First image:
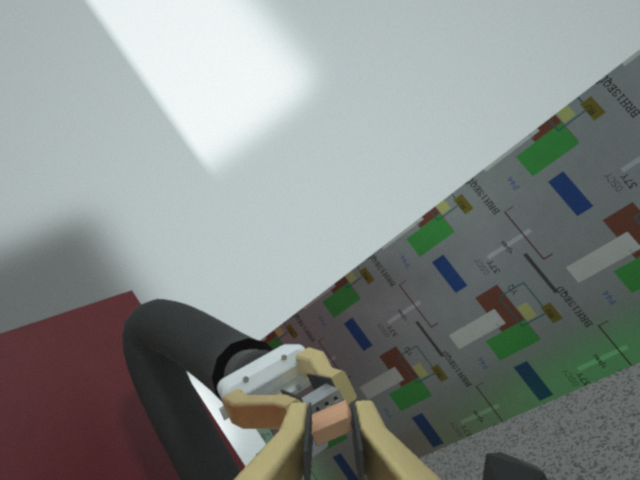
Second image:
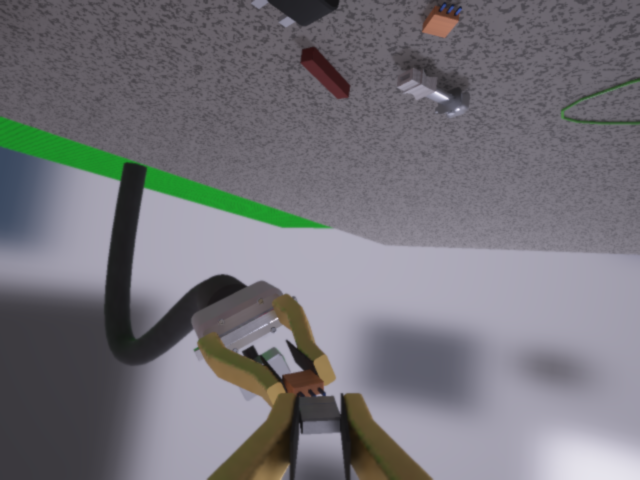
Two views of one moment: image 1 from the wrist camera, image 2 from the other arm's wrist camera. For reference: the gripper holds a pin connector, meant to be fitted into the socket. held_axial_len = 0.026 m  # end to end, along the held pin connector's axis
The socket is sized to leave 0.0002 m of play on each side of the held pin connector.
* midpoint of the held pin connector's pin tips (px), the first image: (331, 407)
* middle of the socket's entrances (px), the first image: (327, 404)
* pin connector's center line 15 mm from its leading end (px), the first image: (331, 420)
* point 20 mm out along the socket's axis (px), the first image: (338, 412)
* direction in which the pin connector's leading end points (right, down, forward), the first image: [0.01, 0.02, 1.00]
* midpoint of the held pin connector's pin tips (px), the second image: (314, 396)
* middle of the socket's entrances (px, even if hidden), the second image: (316, 403)
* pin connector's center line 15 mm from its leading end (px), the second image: (303, 384)
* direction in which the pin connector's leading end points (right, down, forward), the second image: [0.39, 0.06, -0.92]
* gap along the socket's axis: 8 mm
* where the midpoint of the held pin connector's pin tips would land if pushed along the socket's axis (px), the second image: (316, 403)
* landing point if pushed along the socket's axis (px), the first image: (327, 404)

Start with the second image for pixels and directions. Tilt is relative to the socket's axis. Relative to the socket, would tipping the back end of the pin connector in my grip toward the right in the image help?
Yes

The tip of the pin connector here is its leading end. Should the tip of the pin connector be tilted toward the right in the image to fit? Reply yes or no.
no

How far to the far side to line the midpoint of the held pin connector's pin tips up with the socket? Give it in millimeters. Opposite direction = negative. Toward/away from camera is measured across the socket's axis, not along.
0

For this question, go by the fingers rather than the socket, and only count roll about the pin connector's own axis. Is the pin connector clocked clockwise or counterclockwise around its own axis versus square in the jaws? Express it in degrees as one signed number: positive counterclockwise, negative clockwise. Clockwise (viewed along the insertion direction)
22

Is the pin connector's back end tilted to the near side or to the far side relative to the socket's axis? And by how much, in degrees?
near side, 7 degrees

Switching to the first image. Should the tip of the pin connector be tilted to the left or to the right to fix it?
The tip should be tilted to the left.

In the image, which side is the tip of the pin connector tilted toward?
Right
